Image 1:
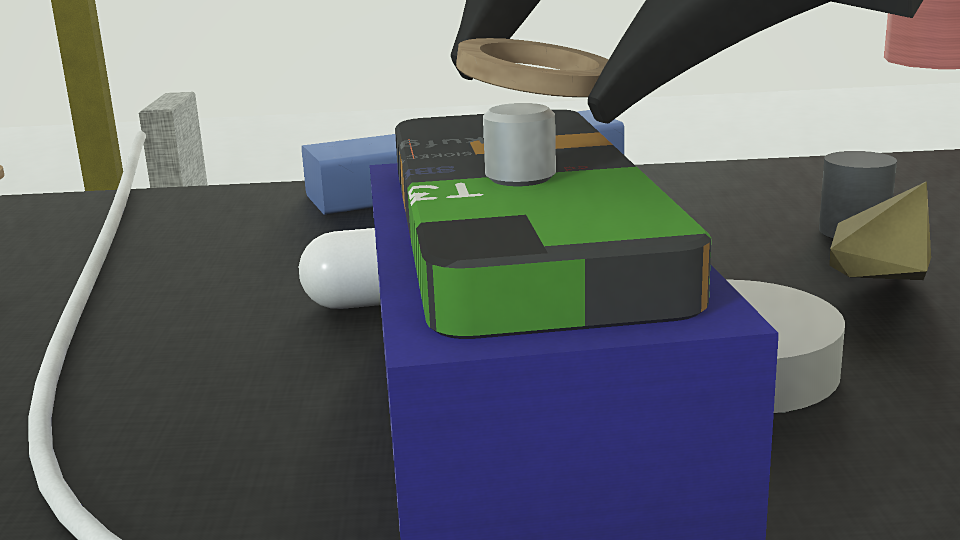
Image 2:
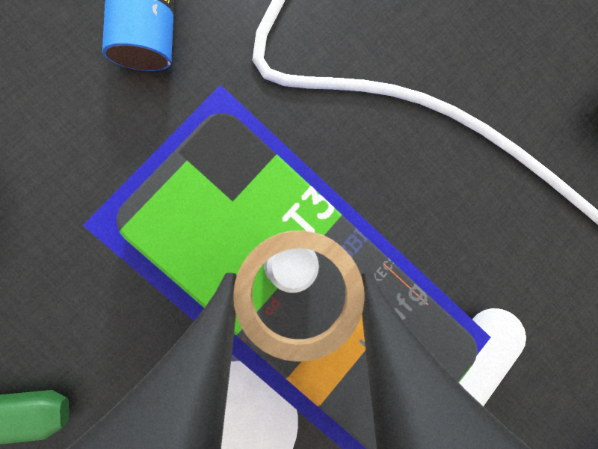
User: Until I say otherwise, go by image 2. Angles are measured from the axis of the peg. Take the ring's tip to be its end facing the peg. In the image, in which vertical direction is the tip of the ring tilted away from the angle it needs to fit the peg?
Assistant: Up
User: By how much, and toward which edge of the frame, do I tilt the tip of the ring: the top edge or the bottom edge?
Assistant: 5° toward the bottom edge
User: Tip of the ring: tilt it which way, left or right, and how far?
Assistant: 9° to the left
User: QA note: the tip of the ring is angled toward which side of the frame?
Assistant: Right
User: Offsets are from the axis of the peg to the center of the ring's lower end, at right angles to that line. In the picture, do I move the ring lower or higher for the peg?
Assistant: Move it higher in the picture.
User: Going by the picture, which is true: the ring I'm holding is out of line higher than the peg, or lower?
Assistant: lower
